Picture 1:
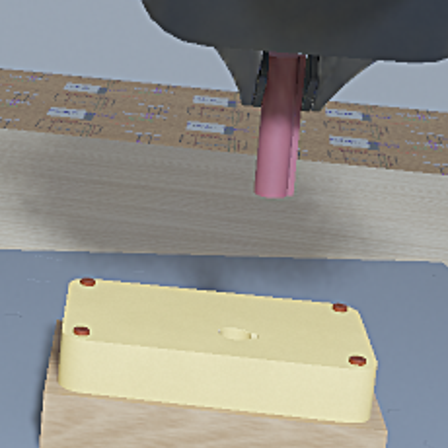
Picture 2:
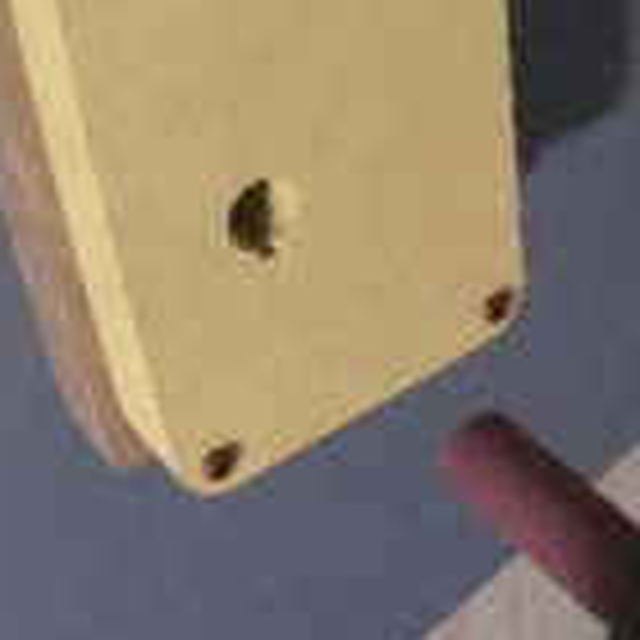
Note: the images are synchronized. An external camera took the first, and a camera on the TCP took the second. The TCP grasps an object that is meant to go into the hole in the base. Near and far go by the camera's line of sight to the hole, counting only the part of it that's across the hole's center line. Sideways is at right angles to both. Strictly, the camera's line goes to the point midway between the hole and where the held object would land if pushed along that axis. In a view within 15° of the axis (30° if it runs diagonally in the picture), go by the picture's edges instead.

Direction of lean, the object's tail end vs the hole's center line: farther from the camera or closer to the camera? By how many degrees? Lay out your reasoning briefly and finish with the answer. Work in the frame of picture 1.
If it were straight, the object would be seen about 76° from end-on
It's seen about 74° from end-on
Its tail end leans 76 - 74 = 2° closer to the camera, so its leading end points farther from the camera
So: 2 deg closer

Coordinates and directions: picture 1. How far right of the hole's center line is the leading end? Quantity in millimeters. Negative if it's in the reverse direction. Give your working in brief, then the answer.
Leading end at x=270, y=193, hole at x=235, y=334
Gap along the axis ≈ 42.6 mm
Pushed straight in, it lands at x=254, y=338
Its miss has a component of 19.6 px right
Scale that way ≈ 3.62 px/mm
Offset = 19.6 / 3.62 = 5.4 mm
So: +5.4

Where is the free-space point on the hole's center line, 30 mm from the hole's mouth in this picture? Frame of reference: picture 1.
x=246, y=232

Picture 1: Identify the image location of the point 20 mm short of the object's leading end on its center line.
x=276, y=123

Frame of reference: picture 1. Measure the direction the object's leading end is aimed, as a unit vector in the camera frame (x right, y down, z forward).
[-0.03, 0.97, 0.24]

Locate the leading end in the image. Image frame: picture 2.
x=477, y=449

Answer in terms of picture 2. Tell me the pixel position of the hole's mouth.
x=262, y=215

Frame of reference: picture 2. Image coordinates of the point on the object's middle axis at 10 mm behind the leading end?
x=539, y=504

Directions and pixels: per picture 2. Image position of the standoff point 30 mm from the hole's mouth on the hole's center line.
x=414, y=339

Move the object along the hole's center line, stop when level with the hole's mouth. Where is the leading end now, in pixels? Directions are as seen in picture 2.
x=253, y=258
